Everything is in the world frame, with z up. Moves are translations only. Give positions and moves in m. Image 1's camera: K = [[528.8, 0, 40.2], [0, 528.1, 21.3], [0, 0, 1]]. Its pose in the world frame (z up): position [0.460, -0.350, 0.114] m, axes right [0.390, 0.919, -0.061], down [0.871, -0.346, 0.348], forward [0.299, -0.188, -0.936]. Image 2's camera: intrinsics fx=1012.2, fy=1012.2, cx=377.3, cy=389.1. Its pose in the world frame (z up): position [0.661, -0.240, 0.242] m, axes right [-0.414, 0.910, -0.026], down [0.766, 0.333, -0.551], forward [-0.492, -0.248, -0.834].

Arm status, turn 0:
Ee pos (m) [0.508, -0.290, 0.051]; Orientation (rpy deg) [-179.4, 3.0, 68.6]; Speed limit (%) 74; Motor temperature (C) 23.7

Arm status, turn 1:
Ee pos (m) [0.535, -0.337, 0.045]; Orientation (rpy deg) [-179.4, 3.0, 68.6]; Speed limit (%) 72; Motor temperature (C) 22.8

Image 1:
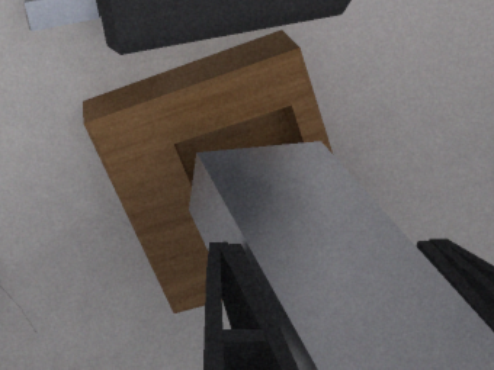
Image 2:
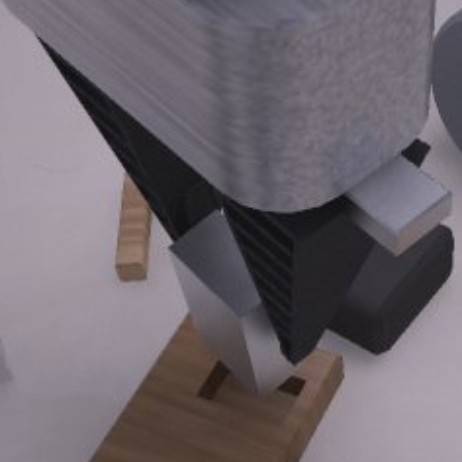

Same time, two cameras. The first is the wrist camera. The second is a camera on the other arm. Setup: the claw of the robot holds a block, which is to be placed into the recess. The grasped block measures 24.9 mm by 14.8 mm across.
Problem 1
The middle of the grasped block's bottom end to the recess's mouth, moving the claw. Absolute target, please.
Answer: [0.539, -0.337, 0.033]
